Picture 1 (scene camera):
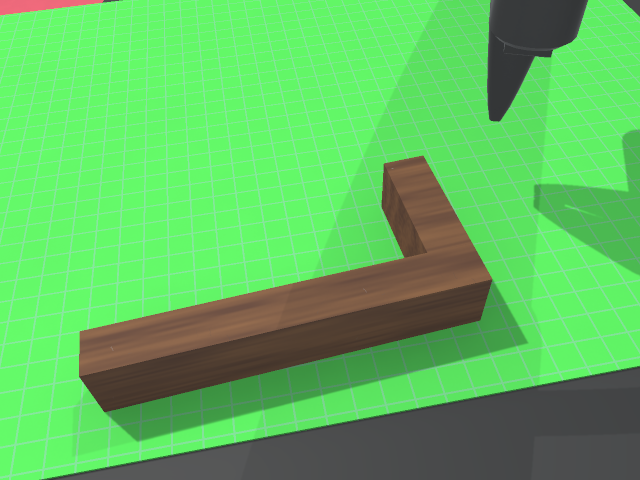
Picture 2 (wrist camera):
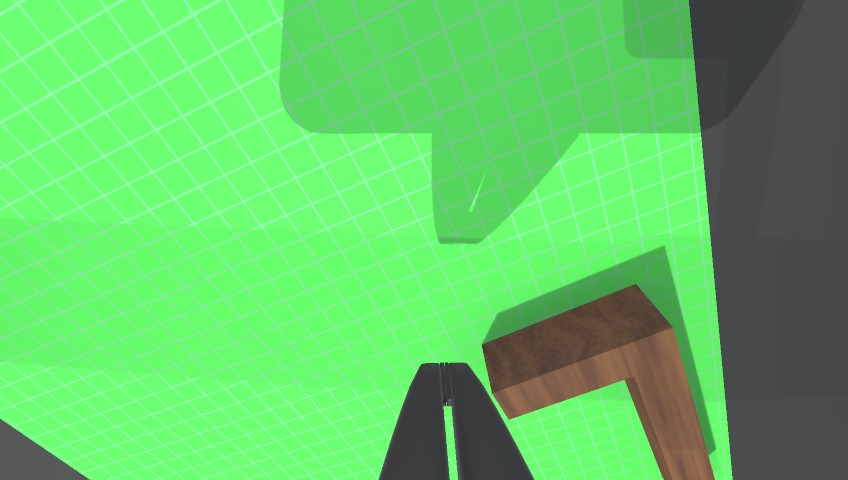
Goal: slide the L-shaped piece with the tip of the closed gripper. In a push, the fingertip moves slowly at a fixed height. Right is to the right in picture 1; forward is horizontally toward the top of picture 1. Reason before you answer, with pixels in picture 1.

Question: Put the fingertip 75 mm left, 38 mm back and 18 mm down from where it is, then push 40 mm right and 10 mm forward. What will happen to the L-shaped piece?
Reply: Center of mass: [330, 295]
Path: [334, 202] to [422, 184]
Looking along the push, its line passes 43 mm left of the center of mass.
Pushing on the left turns it clockwise.
Answer: It slides, and turns clockwise by about 10° (seen from above).
